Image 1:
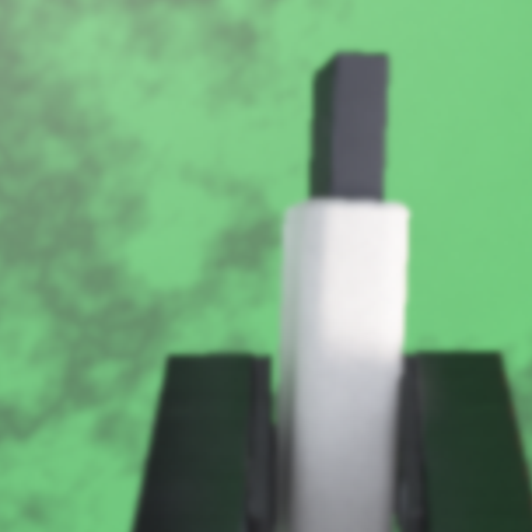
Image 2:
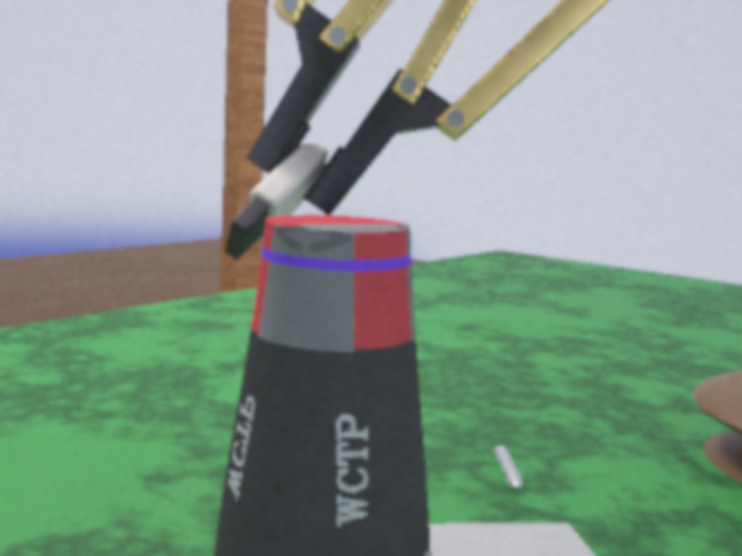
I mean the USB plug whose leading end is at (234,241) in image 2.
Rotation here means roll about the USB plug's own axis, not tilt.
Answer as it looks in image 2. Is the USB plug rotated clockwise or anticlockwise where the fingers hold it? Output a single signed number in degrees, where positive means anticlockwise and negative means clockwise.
10
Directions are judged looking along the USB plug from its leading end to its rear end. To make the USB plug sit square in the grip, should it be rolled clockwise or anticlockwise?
Clockwise
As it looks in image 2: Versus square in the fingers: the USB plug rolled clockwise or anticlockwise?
Anticlockwise
